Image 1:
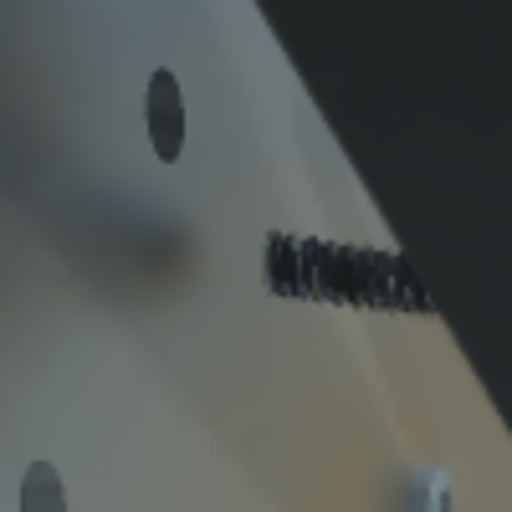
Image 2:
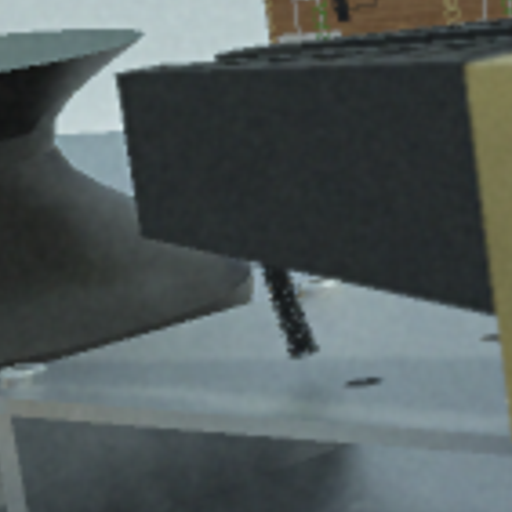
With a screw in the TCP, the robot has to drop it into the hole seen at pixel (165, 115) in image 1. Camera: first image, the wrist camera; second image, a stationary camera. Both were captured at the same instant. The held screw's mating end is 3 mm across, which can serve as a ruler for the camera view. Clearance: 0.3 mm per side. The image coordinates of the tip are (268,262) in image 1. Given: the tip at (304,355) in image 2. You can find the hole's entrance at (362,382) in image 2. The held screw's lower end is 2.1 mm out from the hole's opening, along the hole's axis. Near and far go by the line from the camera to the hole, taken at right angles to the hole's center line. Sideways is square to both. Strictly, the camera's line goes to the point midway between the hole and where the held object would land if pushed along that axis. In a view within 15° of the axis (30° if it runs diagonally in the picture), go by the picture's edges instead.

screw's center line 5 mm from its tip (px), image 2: (286,304)
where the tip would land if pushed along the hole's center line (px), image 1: (223,257)
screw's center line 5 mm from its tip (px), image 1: (381,280)

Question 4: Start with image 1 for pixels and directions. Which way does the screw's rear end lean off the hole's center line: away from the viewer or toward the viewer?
away
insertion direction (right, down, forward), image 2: [0.11, 0.95, 0.28]

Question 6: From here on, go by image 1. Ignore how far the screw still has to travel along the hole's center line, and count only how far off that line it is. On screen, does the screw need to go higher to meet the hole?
Yes

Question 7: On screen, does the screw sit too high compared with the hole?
No
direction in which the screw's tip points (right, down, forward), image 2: [0.31, 0.92, 0.24]
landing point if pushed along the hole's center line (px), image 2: (308,377)
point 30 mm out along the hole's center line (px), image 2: (315,49)

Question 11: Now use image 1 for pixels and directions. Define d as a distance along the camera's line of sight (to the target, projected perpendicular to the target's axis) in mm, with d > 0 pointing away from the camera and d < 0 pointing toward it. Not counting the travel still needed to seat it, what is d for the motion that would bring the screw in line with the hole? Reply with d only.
-5.4

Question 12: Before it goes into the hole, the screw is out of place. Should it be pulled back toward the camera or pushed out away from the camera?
Pulled back

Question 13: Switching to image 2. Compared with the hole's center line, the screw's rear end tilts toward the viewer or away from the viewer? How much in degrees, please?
away, 3°

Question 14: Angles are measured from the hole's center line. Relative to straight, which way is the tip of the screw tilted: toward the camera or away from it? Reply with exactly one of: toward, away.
toward

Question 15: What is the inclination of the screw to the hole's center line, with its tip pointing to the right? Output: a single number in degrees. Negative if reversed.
+11

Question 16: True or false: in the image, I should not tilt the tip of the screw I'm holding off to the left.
False
